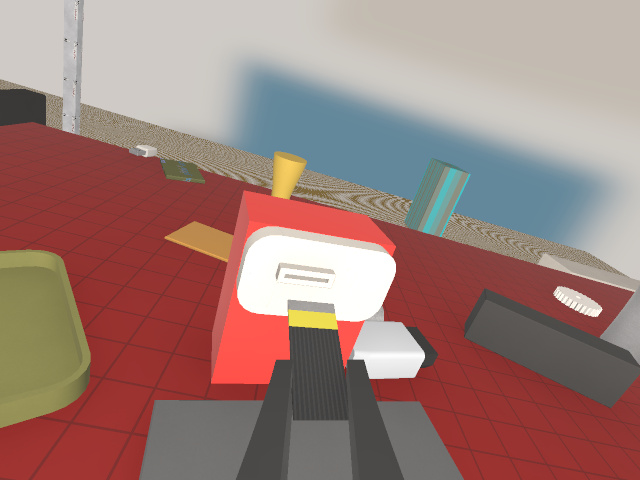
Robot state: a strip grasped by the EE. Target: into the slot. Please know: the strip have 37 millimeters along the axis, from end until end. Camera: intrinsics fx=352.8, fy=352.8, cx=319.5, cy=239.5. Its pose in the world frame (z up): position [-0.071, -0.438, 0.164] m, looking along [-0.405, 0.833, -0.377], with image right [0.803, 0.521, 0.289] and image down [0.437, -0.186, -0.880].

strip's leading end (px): (310, 302)
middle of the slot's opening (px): (307, 279)
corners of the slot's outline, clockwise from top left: (285, 274), (329, 280), (327, 283), (284, 278)
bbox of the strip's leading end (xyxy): [287, 299, 333, 305]
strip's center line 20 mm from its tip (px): (316, 357)
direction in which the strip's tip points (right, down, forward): [-0.10, -0.68, 0.72]
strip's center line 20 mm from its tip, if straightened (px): (326, 344)
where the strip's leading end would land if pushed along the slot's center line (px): (304, 286)
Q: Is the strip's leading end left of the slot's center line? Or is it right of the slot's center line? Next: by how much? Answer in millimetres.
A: 1.8 mm left
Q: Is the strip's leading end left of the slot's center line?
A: yes
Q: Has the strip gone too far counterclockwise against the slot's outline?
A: Yes
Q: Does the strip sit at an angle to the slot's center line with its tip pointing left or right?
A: right
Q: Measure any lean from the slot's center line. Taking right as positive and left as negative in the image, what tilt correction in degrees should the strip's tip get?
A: -12°
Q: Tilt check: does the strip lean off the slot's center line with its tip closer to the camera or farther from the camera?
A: closer
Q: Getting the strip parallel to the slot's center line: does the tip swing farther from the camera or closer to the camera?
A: farther
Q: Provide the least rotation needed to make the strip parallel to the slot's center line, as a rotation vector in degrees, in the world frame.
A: [-12, -13, 3]
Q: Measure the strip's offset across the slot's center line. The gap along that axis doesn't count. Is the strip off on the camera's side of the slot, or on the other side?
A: the other side
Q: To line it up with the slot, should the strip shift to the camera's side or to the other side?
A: the camera's side
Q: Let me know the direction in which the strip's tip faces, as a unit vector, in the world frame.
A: [-0.67, 0.67, 0.30]
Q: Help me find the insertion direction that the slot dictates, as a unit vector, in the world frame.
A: [-0.74, 0.67, 0.00]
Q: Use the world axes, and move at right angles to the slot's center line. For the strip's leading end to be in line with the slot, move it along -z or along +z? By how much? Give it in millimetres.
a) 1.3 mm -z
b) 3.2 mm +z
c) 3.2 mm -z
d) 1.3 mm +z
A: b
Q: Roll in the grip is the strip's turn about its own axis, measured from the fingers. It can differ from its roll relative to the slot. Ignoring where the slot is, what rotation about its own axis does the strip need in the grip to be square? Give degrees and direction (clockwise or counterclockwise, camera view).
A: 17° counterclockwise
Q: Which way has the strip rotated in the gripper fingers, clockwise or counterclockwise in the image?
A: Clockwise
